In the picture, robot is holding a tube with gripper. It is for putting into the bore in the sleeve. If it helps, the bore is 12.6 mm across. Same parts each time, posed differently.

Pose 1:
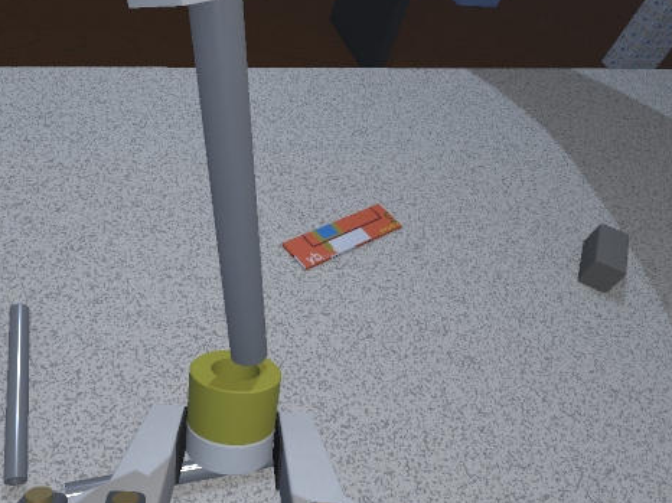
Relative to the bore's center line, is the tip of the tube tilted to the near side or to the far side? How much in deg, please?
13 degrees to the far side
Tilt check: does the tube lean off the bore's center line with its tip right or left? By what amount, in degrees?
9 degrees right
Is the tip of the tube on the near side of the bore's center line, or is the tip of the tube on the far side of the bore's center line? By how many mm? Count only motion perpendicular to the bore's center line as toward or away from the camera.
3.6 mm to the far side
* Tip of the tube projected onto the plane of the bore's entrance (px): (248, 363)

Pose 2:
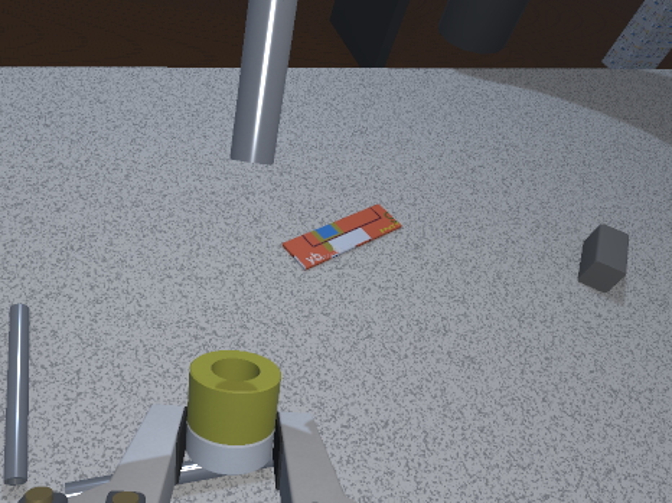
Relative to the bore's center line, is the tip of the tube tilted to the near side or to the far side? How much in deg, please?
4 degrees to the near side
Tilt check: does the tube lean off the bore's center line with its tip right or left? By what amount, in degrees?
3 degrees left
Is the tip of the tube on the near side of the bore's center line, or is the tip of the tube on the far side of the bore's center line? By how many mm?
0.1 mm to the near side
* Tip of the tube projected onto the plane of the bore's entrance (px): (233, 369)

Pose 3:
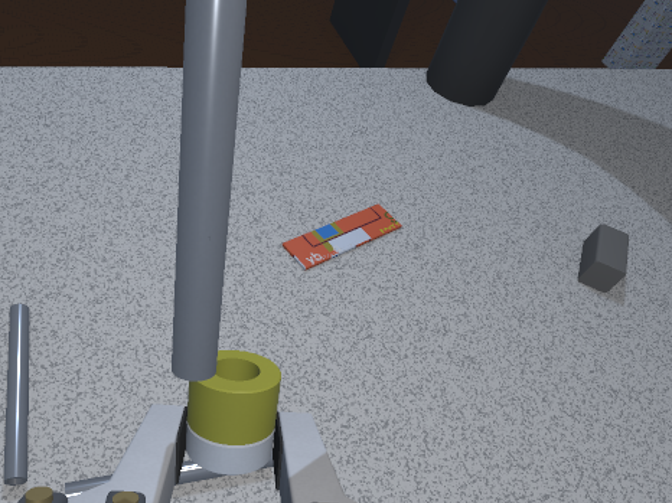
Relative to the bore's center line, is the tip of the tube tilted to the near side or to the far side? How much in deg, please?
3 degrees to the far side
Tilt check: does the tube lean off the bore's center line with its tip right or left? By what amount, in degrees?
0 degrees
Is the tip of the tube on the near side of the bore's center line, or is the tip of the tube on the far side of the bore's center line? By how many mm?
20.0 mm to the near side
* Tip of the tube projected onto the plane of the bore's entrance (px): (191, 407)

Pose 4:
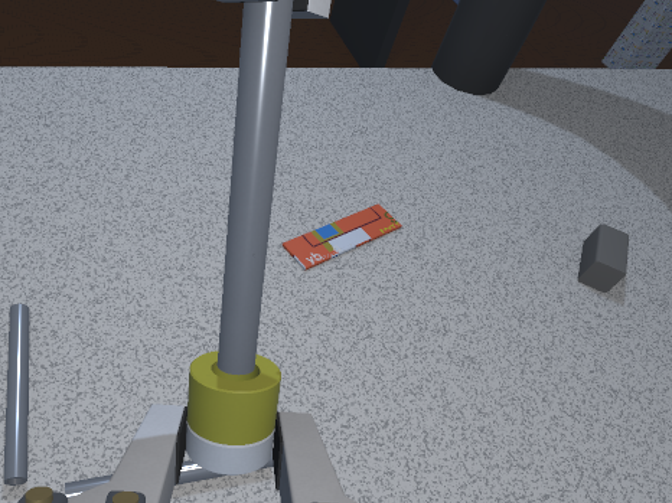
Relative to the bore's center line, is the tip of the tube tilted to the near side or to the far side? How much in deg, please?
0 degrees
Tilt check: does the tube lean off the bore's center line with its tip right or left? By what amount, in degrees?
0 degrees
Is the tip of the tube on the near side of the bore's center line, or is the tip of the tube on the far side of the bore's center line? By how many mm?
0.0 mm
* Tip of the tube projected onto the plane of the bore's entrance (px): (235, 369)

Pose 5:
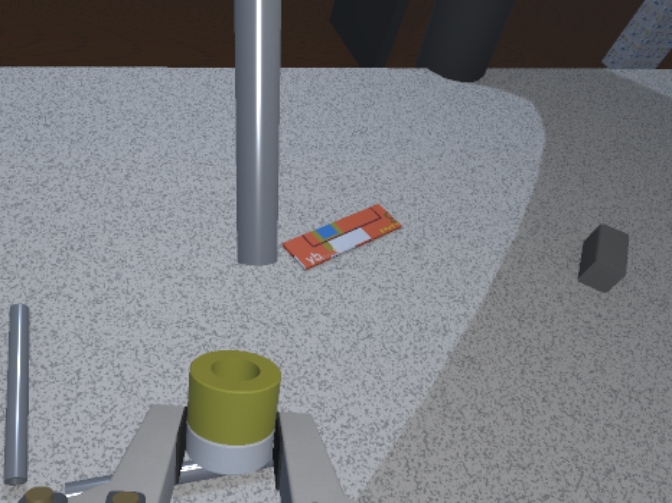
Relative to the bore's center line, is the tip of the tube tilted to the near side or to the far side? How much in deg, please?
3 degrees to the near side
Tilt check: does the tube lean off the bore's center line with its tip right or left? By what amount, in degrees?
5 degrees right
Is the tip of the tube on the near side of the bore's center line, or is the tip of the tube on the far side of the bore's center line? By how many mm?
2.5 mm to the far side
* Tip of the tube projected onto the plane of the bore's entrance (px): (246, 365)

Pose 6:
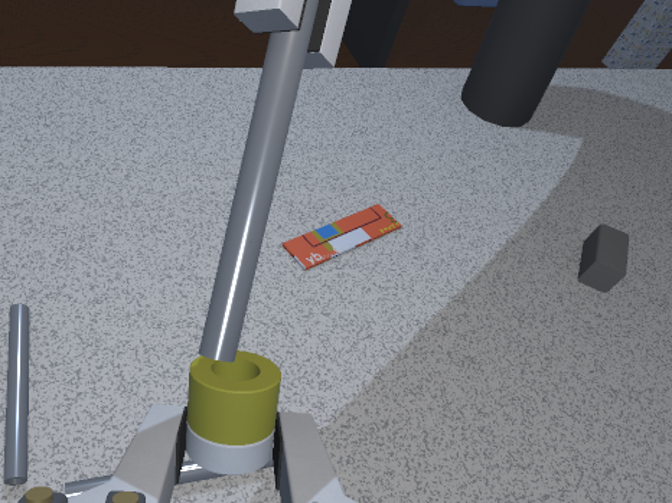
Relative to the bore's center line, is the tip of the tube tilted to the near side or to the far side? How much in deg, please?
17 degrees to the near side
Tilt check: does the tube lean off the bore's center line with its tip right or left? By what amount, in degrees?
8 degrees left
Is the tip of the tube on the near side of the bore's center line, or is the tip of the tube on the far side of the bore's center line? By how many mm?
2.6 mm to the far side
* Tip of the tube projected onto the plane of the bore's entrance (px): (216, 362)

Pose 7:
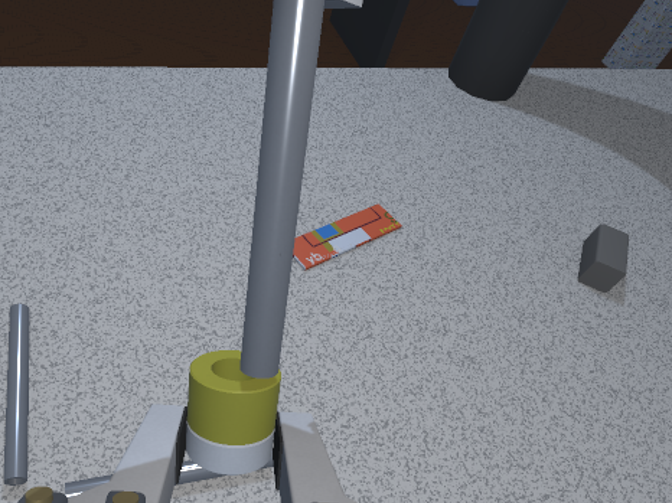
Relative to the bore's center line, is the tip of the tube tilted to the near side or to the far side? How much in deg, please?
0 degrees
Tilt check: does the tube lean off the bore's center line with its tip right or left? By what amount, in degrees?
0 degrees
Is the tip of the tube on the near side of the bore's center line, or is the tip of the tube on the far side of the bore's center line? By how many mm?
4.0 mm to the near side
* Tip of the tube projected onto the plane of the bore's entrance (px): (258, 378)

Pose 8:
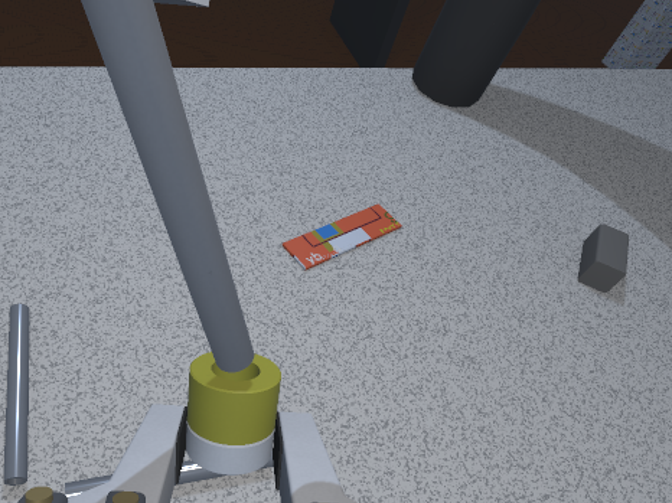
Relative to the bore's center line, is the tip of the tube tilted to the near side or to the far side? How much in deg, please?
24 degrees to the far side
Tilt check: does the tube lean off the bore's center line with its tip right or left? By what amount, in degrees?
16 degrees right
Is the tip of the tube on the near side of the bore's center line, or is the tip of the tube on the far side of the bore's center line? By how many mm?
5.4 mm to the near side
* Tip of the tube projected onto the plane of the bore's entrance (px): (232, 378)
